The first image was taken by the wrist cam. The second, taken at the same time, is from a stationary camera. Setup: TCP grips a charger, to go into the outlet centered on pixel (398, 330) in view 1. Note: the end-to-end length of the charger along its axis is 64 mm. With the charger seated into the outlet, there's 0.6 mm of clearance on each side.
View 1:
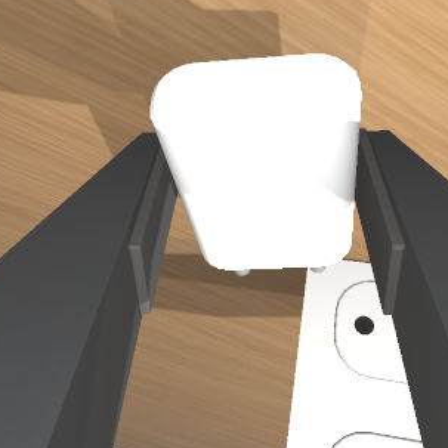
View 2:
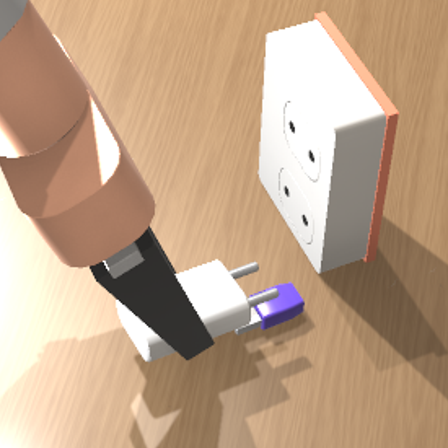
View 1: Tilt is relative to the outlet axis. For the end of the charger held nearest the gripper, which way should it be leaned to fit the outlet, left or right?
right
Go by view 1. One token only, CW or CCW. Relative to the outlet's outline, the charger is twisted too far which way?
CCW
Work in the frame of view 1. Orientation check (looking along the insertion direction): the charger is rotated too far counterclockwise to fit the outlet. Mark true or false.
True
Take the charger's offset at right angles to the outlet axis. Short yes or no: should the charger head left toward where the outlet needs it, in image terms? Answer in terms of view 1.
No
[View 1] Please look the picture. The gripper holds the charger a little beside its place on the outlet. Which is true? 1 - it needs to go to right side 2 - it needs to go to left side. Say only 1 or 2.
1
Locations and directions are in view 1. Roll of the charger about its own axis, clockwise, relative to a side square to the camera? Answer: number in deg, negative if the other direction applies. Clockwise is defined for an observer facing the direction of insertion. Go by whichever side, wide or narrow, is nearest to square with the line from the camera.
7
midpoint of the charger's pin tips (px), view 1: (279, 267)
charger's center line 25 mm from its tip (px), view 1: (272, 215)
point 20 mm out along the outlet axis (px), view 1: (409, 301)
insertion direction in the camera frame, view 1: [0.07, 0.62, 0.78]
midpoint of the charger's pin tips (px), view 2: (267, 278)
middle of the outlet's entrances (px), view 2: (295, 206)
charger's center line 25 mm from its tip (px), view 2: (215, 298)
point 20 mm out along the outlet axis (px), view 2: (256, 218)
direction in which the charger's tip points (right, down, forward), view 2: [0.89, -0.31, 0.33]
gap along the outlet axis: 0.0299 m
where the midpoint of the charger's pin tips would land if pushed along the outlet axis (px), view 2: (328, 258)
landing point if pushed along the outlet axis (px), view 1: (282, 313)
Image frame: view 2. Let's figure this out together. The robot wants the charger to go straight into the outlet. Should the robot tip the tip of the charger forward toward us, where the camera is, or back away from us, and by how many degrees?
Forward toward us, 2 degrees.
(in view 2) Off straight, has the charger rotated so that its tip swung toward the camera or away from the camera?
Away from the camera
